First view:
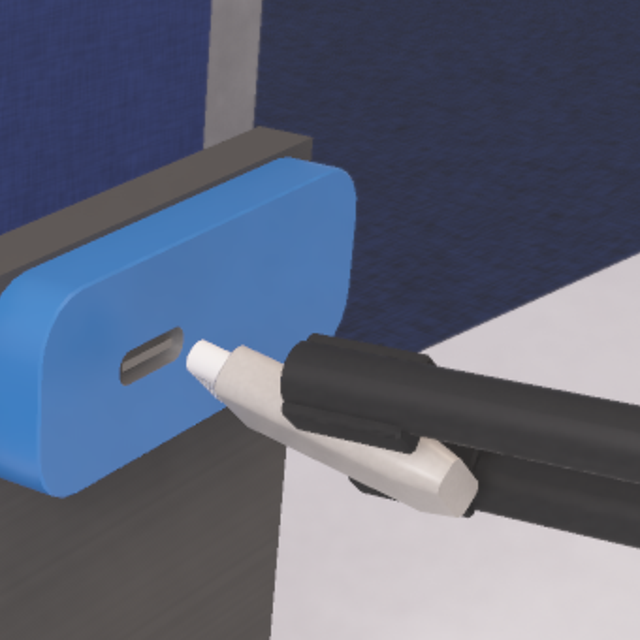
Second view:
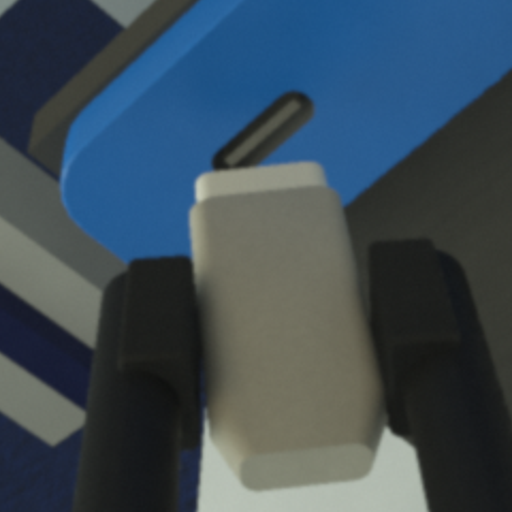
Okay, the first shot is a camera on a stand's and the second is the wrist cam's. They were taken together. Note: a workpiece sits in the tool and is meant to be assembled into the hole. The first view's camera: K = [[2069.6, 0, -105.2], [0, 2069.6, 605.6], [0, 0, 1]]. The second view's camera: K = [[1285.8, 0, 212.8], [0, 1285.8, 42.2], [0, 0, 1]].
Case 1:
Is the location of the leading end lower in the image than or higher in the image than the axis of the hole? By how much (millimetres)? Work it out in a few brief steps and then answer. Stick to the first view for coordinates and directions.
Leading end at x=209, y=369, hole at x=152, y=355
Gap along the axis ≈ 10.9 mm
Pushed straight in, it lands at x=150, y=352
Its miss has a component of 2.9 px up in the image
Scale that way ≈ 6.6 px/mm
Offset = 2.9 / 6.6 = 0.4 mm
=> higher, 0.4 mm
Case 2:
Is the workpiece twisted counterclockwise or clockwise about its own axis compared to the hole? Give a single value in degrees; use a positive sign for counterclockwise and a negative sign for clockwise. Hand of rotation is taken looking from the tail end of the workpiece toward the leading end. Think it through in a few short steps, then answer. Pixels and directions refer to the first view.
Across its leading end, its midline runs from x=201, y=384 to x=218, y=355
Matched to the hole, that would run from x=207, y=384 to x=212, y=354
So it's rolled about 41° clockwise
=> -41
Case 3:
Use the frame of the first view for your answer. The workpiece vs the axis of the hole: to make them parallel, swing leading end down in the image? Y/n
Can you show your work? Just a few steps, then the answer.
Leading end at x=209, y=369
30 mm back along its center line: x=377, y=450
If it were straight, that would be at x=388, y=422
The difference has a component of 30.0 px down in the image
At about 7.13 px/mm, that's 30.0 / 7.13 = 4.2 mm
Its tail end leans asin(4.2 / 30) = 8° that way, so its leading end points up in the image
=> yes
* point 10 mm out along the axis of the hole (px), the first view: x=206, y=372
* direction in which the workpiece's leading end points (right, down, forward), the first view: [-0.71, -0.44, 0.55]
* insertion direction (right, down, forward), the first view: [-0.75, -0.31, 0.58]
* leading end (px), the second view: x=260, y=180
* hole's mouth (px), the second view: x=262, y=136
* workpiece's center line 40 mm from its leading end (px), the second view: x=301, y=439
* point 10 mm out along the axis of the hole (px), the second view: x=267, y=177
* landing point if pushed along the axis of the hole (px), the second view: x=255, y=135
